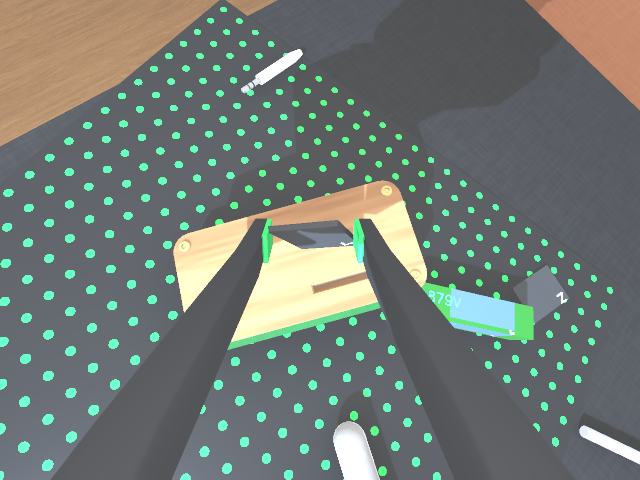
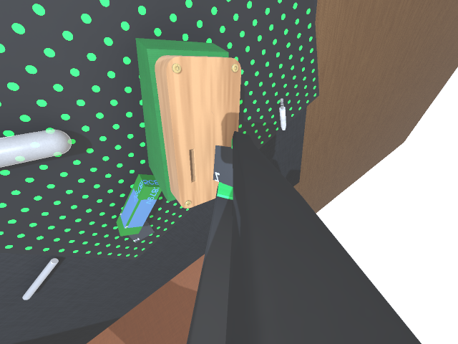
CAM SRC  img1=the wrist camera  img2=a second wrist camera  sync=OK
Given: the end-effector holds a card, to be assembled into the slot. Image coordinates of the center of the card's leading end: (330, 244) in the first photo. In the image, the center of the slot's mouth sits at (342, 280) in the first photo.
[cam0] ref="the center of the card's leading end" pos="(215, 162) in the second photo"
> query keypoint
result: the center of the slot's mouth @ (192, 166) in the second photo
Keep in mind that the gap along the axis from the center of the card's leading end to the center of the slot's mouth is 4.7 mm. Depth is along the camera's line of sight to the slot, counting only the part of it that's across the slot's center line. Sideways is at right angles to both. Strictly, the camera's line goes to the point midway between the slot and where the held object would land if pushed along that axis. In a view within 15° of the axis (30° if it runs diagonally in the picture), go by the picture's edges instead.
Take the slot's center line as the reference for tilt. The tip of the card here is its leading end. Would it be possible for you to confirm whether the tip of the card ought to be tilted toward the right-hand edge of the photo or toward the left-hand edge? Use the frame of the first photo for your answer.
It ought to be tilted toward the left-hand edge.
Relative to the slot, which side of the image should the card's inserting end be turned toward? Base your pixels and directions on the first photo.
Left
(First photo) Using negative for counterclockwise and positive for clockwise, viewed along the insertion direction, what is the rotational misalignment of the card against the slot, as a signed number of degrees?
+15°
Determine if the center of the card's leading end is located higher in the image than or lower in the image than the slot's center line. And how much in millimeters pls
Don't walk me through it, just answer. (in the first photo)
13.9 mm higher
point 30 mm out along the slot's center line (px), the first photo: (344, 271)
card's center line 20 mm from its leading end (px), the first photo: (313, 234)
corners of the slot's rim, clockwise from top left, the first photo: (312, 285), (371, 269), (373, 276), (314, 292)
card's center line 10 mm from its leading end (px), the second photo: (223, 164)
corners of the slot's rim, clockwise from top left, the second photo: (189, 150), (193, 149), (195, 181), (192, 182)
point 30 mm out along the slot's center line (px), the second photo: (215, 188)
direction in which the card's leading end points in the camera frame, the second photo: [-0.62, -0.15, 0.77]
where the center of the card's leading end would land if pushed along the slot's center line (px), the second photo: (211, 160)
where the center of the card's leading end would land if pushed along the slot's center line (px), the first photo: (330, 247)
